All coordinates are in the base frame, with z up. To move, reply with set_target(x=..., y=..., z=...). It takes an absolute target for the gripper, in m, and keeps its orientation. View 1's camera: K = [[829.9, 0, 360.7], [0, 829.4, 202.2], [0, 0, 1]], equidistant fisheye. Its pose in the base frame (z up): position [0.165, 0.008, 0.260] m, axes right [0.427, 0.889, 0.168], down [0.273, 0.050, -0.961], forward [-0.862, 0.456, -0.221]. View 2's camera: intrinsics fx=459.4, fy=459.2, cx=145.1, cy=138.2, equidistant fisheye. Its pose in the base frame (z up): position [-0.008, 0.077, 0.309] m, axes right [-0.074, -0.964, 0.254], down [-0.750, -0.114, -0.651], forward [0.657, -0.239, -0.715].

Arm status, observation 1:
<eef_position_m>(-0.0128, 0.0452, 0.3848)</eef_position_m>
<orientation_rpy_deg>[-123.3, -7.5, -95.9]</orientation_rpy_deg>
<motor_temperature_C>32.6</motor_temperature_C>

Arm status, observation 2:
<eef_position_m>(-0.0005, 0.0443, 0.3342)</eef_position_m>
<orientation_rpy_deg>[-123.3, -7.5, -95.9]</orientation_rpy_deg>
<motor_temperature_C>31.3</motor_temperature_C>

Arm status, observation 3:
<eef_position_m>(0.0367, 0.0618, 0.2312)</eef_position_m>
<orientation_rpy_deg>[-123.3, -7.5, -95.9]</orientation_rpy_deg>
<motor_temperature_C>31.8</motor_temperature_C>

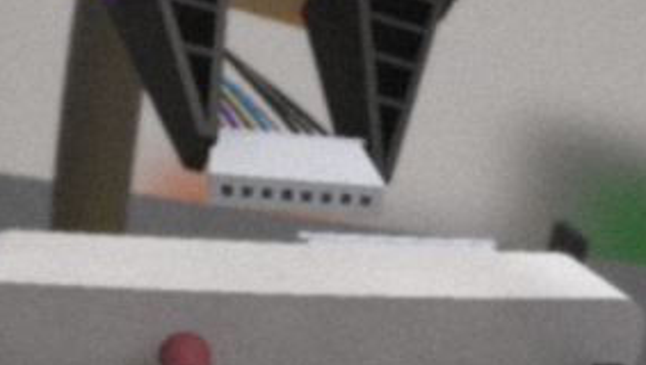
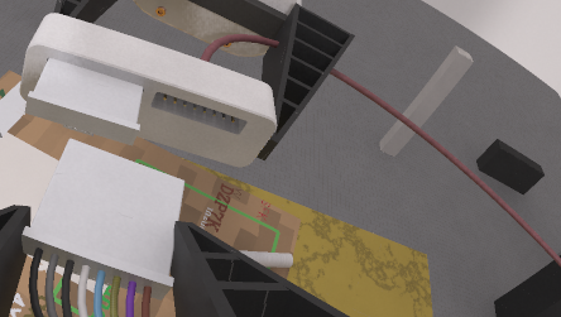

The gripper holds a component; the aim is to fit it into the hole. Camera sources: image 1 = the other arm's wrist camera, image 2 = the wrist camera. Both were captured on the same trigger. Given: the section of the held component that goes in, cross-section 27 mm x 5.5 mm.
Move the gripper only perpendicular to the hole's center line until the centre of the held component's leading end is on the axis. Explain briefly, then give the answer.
Now at (0.0367, 0.0618, 0.2312)
Move by (-0.0036, -0.0182, -0.0055)
x: 0.0367 - 0.0036 = 0.0331
y: 0.0618 - 0.0182 = 0.0436
z: 0.2312 - 0.0055 = 0.2257
Answer: set_target(x=0.0331, y=0.0436, z=0.2257)
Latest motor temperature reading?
31.8 C
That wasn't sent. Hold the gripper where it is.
set_target(x=0.0367, y=0.0618, z=0.2312)
